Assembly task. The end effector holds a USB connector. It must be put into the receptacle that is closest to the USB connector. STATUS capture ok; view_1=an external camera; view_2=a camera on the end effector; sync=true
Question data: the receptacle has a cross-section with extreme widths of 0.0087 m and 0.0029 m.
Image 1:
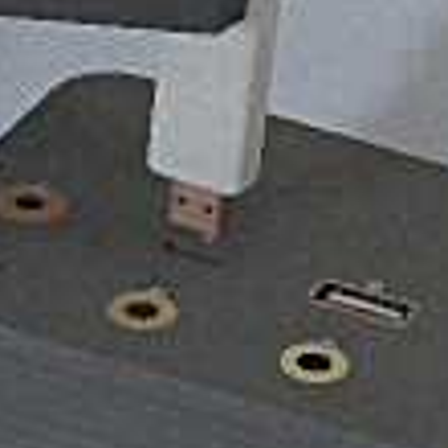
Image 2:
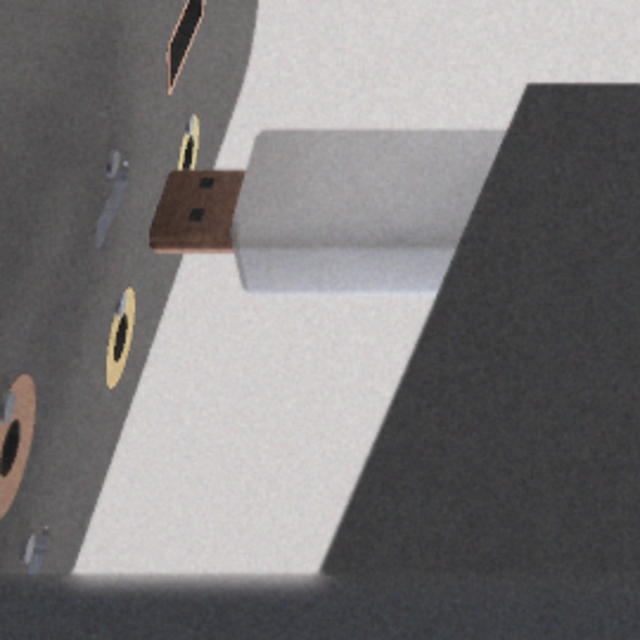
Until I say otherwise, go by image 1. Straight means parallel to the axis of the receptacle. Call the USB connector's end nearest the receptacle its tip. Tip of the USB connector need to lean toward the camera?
No
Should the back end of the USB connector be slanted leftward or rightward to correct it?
It should be slanted leftward.
